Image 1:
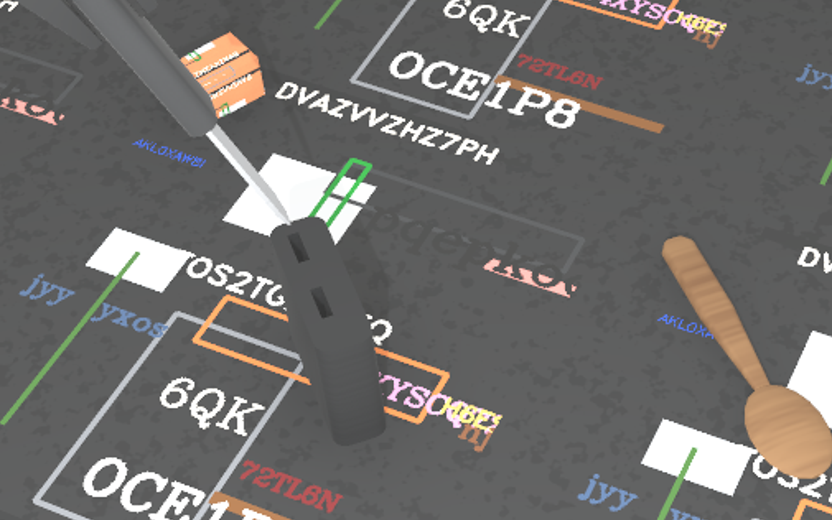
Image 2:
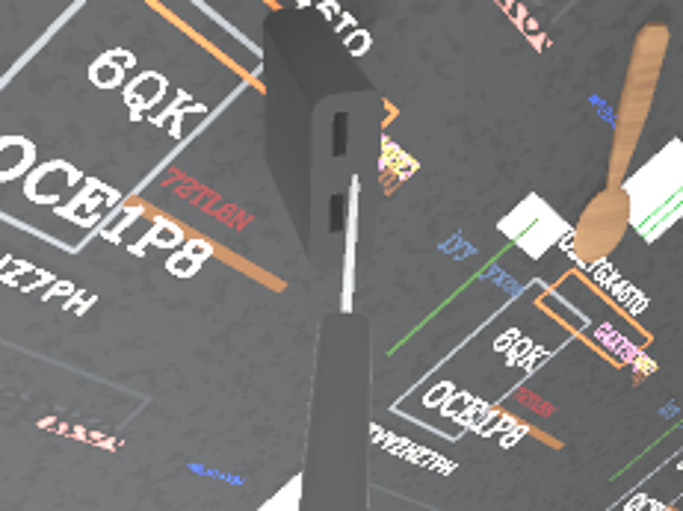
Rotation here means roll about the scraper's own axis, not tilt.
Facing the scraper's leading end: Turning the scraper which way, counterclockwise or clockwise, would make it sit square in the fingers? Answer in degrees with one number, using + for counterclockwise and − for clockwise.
-7

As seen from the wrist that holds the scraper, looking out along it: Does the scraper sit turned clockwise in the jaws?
yes
